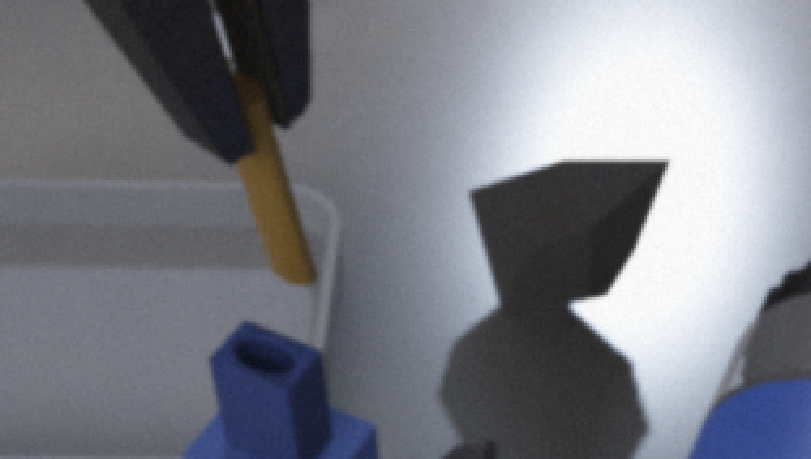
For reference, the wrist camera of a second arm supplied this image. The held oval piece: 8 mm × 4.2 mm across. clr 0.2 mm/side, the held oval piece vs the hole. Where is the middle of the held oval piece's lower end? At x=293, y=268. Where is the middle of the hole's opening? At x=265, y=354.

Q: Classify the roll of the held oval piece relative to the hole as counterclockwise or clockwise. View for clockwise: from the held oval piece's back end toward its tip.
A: Clockwise
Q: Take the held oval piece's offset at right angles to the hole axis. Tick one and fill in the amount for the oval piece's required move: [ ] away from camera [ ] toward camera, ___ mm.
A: Toward camera, 10 mm
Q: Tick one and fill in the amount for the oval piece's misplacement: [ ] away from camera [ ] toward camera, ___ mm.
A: Away from camera, 10 mm
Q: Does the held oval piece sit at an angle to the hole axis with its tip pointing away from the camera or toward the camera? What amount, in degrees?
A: 0.5° away
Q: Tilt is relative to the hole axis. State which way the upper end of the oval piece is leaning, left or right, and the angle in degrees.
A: Left, 6.8 degrees
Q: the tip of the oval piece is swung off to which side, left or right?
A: right
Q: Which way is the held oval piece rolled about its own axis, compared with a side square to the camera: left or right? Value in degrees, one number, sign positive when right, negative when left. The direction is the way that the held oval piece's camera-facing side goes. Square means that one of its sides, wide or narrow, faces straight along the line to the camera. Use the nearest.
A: 29.5
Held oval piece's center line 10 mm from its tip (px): x=275, y=211
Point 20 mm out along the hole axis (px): x=244, y=233
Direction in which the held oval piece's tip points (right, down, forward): [0.08, 0.67, 0.74]
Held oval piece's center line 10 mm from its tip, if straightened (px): x=284, y=209
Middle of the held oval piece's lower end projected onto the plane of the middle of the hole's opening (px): x=296, y=290
